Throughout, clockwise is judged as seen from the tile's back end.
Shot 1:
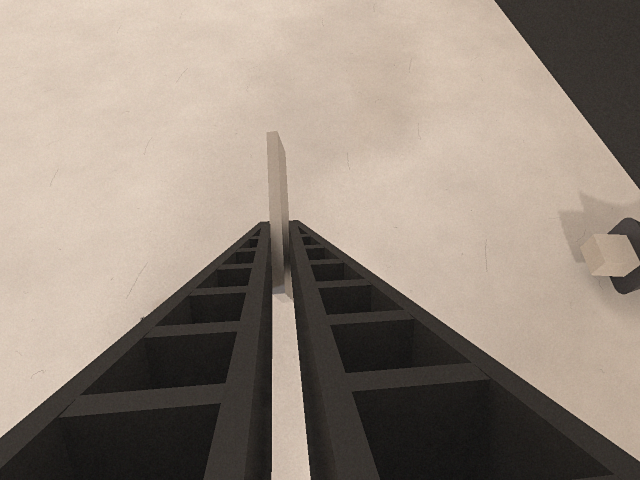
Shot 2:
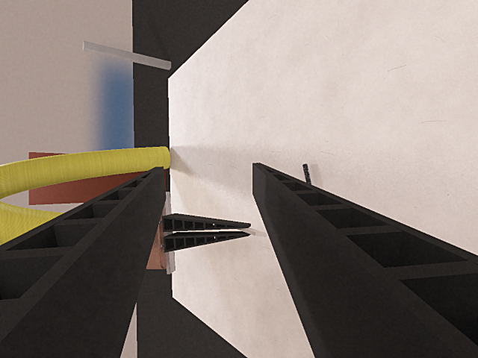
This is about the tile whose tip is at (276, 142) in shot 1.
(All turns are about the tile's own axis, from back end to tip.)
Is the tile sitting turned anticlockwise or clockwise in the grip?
anticlockwise
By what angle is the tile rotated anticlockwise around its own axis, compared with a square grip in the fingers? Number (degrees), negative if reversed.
12
